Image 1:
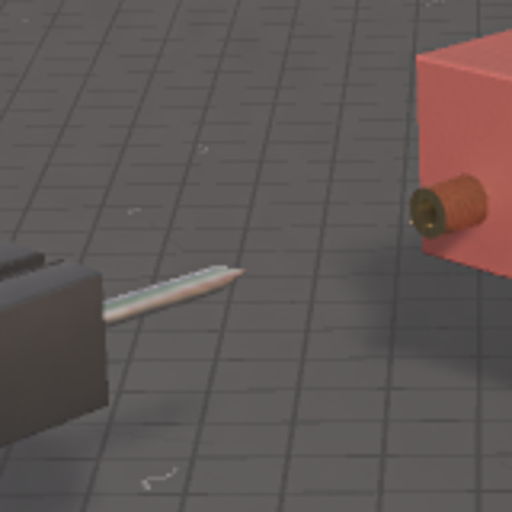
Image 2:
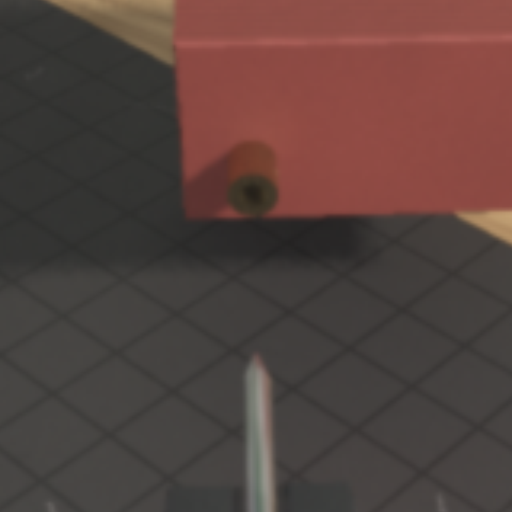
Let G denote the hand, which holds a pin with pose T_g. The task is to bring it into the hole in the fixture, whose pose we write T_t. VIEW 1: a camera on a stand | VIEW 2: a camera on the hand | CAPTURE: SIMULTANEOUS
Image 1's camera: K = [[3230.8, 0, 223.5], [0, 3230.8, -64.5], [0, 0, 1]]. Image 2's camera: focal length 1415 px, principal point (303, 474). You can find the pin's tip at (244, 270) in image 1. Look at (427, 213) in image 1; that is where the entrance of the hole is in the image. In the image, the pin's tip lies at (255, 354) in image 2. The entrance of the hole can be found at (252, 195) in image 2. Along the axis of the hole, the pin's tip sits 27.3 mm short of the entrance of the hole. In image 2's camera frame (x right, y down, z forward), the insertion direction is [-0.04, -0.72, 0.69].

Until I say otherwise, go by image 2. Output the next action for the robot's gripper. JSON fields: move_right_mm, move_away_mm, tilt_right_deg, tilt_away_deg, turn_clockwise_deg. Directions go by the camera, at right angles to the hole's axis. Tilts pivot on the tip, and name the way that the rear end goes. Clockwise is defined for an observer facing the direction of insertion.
{"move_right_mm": 0.2, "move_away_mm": 0.0, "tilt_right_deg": 0, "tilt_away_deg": 0, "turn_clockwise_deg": 0}
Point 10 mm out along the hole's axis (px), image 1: (362, 233)
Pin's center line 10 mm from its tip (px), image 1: (172, 293)
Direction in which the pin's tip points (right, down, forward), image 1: [0.75, -0.17, 0.64]
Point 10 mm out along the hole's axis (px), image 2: (254, 249)
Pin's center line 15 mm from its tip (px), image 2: (259, 461)
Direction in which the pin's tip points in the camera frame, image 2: [-0.04, -0.72, 0.69]
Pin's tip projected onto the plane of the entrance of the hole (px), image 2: (251, 195)
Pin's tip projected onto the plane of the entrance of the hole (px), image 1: (426, 212)
